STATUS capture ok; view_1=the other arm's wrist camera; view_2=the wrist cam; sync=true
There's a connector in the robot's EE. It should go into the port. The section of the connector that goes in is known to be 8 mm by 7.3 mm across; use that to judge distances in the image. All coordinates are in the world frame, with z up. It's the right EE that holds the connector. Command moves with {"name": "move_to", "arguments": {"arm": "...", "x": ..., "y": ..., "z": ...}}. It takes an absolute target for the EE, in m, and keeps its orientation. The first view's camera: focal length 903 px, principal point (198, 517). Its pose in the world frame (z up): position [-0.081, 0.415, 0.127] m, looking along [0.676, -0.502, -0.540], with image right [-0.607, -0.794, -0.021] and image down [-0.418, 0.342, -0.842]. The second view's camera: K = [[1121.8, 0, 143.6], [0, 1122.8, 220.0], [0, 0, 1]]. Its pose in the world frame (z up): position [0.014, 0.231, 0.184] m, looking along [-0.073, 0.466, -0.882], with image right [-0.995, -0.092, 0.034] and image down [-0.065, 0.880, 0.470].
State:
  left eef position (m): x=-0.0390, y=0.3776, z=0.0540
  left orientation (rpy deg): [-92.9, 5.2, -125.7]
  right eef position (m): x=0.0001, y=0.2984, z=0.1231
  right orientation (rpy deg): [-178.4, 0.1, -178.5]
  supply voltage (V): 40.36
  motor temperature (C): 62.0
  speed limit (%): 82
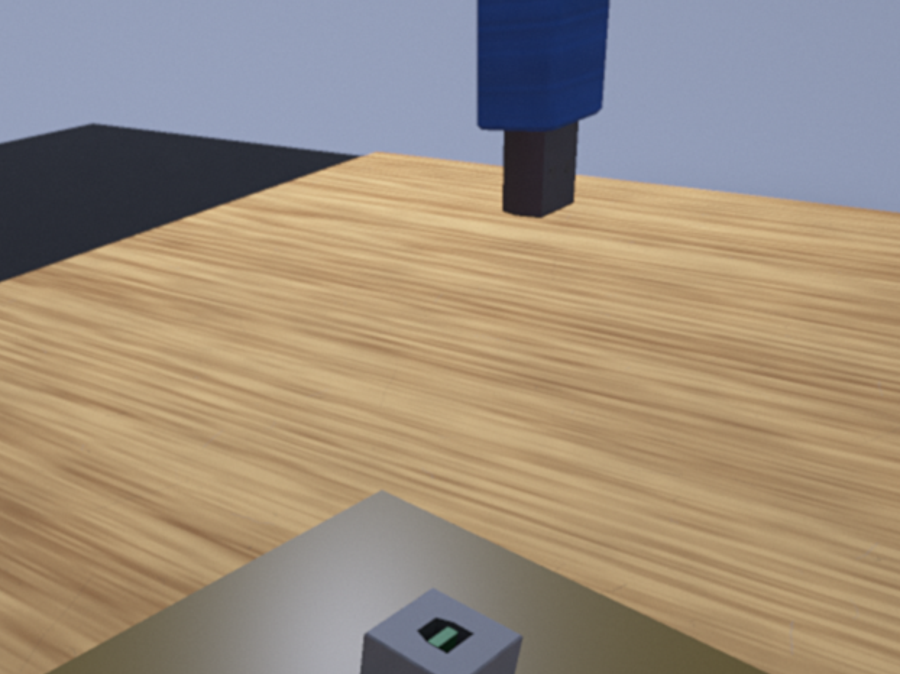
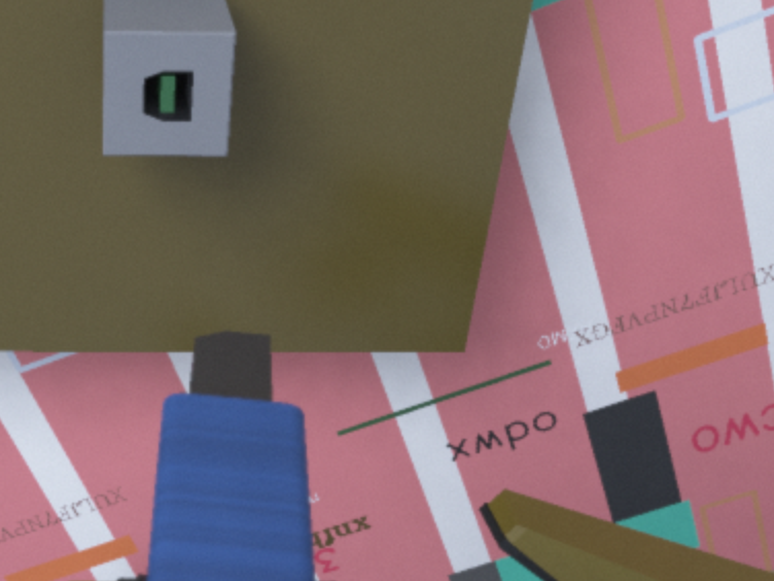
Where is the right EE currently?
x=0.0001, y=0.2984, z=0.1231
